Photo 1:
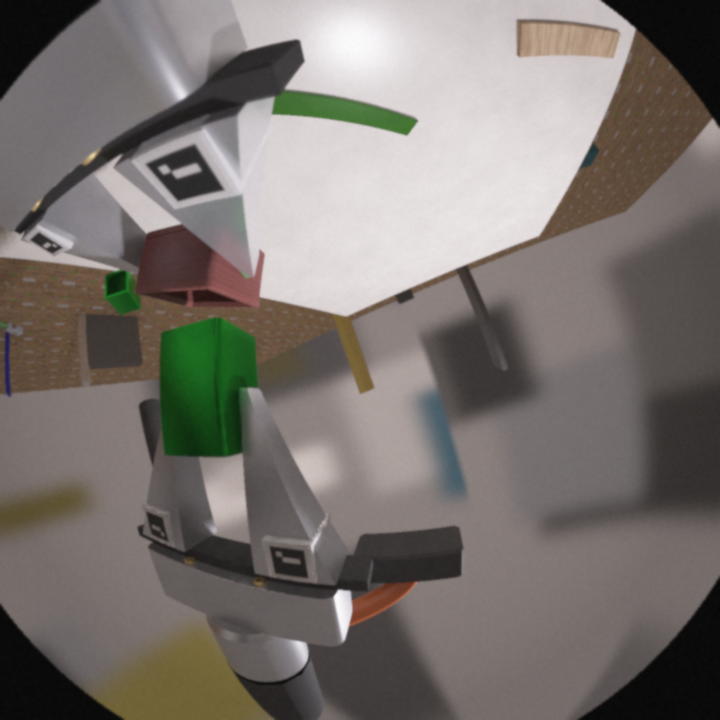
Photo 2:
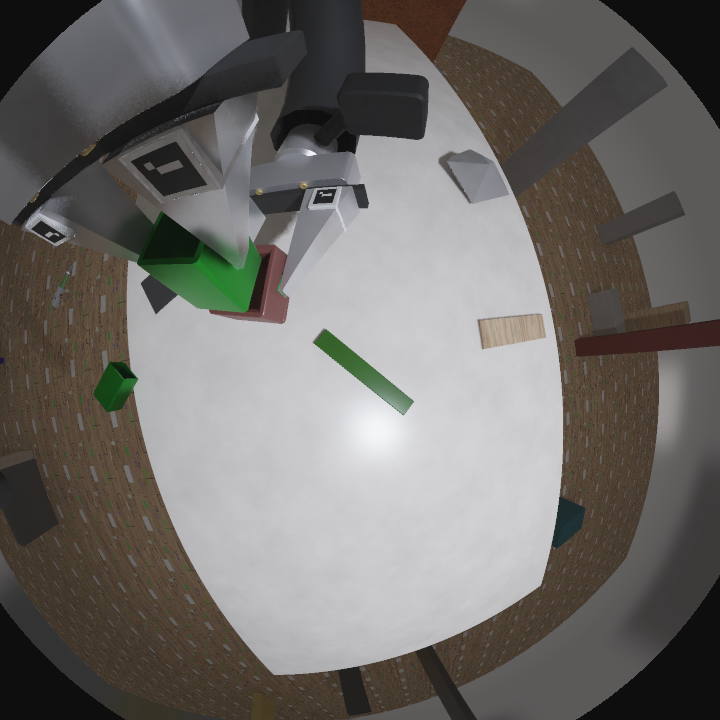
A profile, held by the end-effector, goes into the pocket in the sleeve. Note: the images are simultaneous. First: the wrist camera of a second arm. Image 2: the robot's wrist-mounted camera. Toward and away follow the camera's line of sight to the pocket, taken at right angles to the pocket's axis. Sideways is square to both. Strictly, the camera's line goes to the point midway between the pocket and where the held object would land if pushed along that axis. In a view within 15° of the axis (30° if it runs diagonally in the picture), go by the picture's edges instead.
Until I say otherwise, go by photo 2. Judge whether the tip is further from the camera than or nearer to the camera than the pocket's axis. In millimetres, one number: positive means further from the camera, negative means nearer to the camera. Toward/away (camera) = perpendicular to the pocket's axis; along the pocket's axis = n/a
-5.3
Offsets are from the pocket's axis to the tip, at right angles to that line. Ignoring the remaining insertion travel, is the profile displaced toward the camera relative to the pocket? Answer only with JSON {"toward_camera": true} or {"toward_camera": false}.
{"toward_camera": true}
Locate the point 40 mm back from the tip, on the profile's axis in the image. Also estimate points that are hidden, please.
(186, 235)
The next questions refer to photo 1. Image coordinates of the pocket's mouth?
(197, 299)
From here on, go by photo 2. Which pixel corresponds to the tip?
(227, 281)
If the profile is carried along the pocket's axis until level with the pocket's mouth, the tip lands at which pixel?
(243, 288)
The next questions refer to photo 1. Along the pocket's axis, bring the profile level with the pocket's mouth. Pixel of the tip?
(212, 301)
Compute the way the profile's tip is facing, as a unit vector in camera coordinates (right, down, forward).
[-0.13, -0.97, 0.22]
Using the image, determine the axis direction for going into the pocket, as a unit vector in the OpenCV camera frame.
[0.06, -1.00, 0.00]
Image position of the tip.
(209, 335)
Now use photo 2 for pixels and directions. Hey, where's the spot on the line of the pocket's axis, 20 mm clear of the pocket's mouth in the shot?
(215, 268)
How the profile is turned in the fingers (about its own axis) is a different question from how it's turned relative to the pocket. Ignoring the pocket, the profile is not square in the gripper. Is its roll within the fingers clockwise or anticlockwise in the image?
Clockwise
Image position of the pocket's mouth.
(239, 279)
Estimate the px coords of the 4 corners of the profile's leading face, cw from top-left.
(211, 255), (262, 256), (247, 313), (194, 308)
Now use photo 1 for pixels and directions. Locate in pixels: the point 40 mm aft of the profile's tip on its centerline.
(214, 437)
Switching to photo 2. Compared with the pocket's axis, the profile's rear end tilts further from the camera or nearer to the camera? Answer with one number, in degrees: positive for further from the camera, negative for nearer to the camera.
-8.6
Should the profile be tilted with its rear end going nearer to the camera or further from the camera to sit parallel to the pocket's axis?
Further
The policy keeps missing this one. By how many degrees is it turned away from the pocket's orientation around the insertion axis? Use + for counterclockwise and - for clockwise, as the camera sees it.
1.6°
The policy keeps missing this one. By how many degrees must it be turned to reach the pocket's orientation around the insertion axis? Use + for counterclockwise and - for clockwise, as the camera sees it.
-1.6°
